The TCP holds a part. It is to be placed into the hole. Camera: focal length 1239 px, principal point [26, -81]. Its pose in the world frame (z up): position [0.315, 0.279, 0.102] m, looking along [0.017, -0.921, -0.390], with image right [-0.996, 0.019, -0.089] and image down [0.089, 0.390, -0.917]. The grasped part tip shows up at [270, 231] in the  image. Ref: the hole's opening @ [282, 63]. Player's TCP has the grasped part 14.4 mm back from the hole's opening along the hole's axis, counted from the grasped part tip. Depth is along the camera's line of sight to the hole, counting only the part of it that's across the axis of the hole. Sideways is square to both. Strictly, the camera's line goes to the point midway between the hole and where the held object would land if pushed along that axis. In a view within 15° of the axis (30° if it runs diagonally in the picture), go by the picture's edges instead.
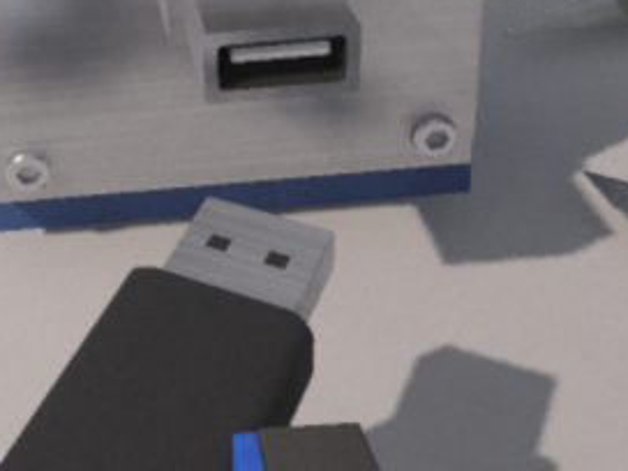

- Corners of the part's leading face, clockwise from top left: [207, 194], [336, 230], [334, 269], [208, 232]
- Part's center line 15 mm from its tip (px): [206, 343]
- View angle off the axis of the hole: 32°
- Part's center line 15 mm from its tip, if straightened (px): [307, 348]
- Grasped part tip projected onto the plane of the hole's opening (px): [241, 143]
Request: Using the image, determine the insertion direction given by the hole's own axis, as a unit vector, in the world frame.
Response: [0.00, -1.00, 0.00]
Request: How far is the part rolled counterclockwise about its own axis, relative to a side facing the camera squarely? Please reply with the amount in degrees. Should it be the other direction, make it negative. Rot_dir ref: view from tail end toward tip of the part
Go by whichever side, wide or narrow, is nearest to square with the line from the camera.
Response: 22
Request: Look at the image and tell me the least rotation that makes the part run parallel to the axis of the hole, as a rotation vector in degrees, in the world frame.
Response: [2, 0, 31]
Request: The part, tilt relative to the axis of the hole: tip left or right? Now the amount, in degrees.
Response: 30° right
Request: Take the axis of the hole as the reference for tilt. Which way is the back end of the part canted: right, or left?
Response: It's canted left.
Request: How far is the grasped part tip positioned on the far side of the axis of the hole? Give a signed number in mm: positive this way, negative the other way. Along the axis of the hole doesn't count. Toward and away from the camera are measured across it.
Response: 7.3
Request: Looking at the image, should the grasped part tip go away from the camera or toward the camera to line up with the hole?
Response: Toward
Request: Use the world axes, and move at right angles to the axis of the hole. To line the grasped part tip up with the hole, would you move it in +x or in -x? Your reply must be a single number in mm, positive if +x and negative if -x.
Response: -4.2
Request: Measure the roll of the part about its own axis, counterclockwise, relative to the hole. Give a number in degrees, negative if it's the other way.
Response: -1
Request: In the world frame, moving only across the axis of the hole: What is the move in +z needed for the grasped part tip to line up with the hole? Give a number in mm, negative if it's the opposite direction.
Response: 8.9
